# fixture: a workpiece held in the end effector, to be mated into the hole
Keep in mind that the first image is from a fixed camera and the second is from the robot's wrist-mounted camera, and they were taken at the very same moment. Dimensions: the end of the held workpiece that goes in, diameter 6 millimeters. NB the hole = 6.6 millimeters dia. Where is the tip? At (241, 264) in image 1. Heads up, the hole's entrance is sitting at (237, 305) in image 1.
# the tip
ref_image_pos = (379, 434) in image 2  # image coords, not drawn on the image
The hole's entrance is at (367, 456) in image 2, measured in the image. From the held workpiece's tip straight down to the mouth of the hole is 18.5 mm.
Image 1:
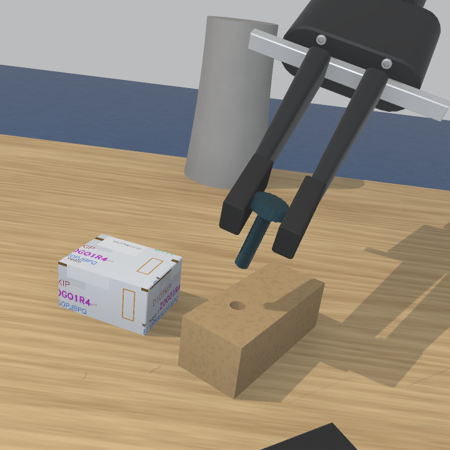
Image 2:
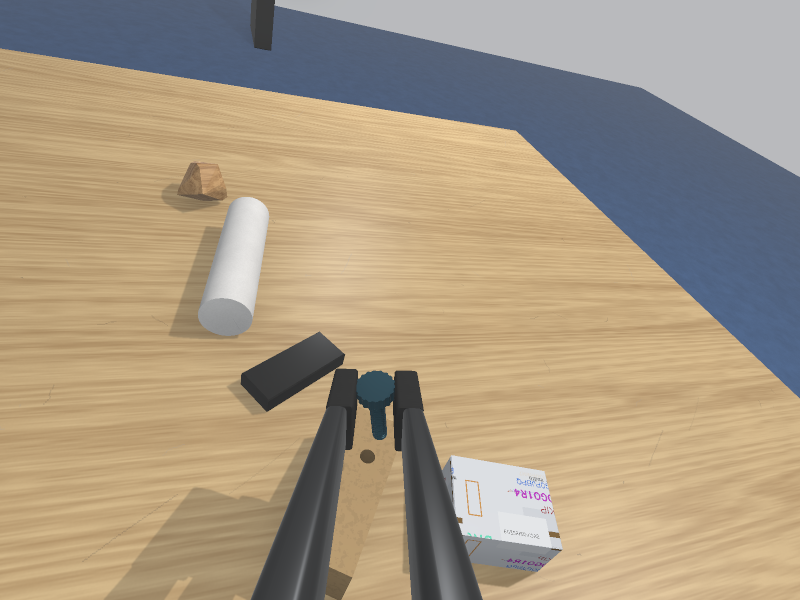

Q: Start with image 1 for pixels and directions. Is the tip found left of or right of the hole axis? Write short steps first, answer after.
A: Tip at (241, 264), hole at (237, 305)
Gap along the axis ≈ 18.5 mm
Pushed straight in, it lands at (235, 303)
Its miss has a component of 2.2 px left
Scale that way ≈ 2.41 px/mm
Offset = 2.2 / 2.41 = 0.9 mm
=> Left
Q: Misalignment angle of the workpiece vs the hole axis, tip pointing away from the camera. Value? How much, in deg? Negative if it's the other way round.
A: 3
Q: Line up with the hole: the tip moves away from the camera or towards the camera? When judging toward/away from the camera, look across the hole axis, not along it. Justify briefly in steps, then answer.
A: Image 1: tip at (241, 264), hole at (237, 305)
Image 2: tip at (379, 434), hole at (367, 456)
Let g be the gap along the axis, d the offset away from image 1's camera, and s the offset to the right in image 1
s ≈ -0.9 mm
In image 1 it looks 16.2 mm out along the axis: 0.84 g + 0.54 d = 16.2
In image 2 it looks 9.6 mm out along the axis: 0.54 g - 0.73 d - 0.42 s = 9.6
Solving: g = 18.6 mm, d = 1.1 mm
=> Towards
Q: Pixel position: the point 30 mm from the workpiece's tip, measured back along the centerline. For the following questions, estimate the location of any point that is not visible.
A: (272, 202)
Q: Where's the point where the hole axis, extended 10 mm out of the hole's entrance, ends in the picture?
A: (240, 284)
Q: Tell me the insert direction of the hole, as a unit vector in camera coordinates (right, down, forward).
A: [-0.11, 0.91, 0.40]
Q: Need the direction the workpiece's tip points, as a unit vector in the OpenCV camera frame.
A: [-0.37, 0.82, 0.44]
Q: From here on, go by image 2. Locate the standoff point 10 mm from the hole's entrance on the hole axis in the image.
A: (372, 443)
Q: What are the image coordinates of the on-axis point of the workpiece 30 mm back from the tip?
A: (375, 386)
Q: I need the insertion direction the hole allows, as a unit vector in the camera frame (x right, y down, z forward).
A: [-0.24, 0.74, 0.62]
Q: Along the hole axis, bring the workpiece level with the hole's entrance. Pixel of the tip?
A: (370, 458)
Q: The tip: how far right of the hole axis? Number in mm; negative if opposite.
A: 1.3
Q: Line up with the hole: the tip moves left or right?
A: Left
